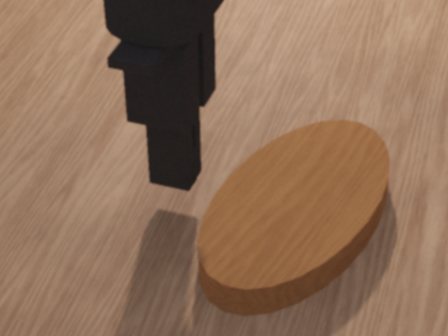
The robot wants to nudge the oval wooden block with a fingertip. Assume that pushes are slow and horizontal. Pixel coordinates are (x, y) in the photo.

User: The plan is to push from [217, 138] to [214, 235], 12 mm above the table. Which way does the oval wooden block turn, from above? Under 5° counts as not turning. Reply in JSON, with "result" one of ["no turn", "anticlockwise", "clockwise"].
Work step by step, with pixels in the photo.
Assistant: In the photo, it goes mostly down.
The center of mass is at [297, 209]. Projected to the push's height, it's at [297, 204].
The push's line passes left of the center of mass.
Pushing down, left of the center of mass, turns it counterclockwise.
Answer: {"result": "anticlockwise"}
